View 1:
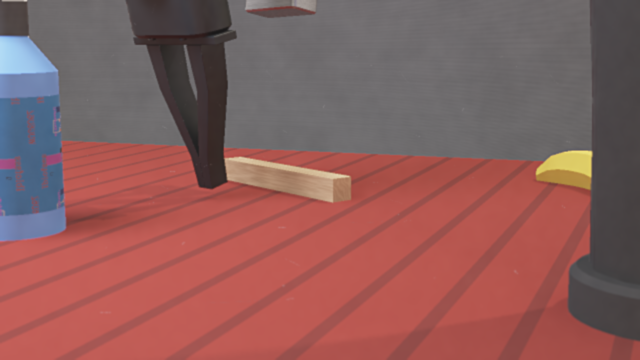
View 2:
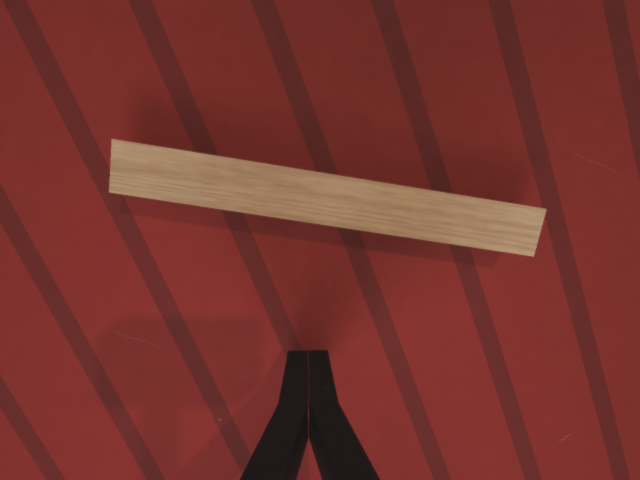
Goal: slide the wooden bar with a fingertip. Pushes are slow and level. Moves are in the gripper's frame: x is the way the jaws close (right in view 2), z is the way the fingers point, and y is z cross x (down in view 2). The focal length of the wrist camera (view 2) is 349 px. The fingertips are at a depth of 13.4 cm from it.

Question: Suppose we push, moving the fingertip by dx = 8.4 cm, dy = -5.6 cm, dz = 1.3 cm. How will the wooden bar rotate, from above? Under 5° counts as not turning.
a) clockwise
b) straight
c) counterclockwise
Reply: c
